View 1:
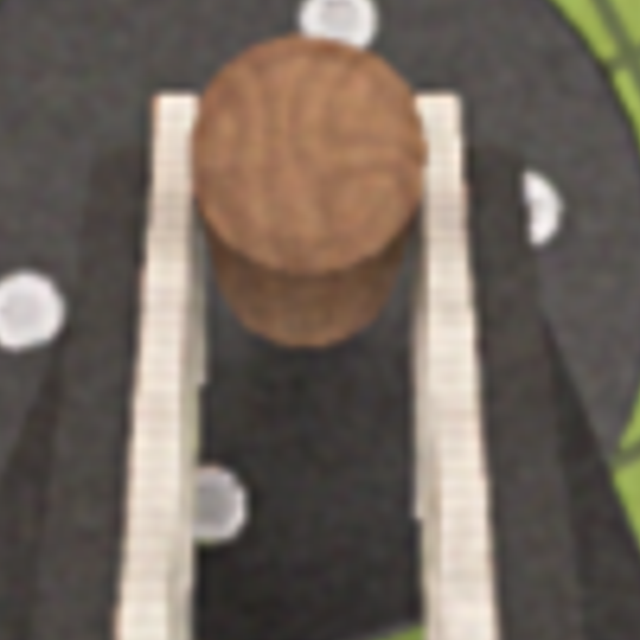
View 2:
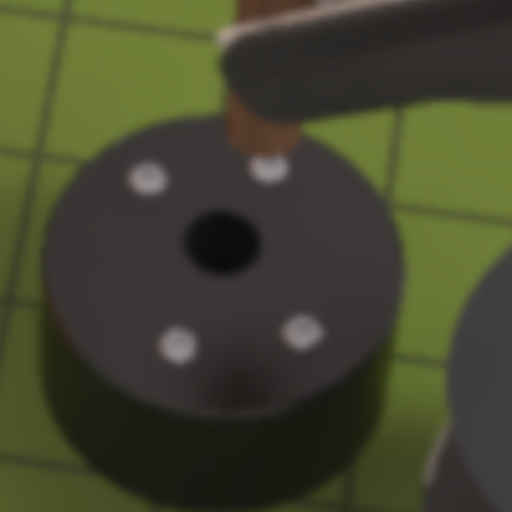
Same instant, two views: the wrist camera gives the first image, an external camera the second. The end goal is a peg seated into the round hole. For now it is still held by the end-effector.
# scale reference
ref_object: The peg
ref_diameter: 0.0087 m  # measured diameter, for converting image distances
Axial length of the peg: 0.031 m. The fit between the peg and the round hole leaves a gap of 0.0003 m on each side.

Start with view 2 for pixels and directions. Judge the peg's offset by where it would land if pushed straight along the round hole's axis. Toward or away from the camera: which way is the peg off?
Toward the camera
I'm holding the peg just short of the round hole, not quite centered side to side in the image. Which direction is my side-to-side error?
Rightward.
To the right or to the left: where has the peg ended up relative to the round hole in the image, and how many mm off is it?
To the right, 3.5 mm
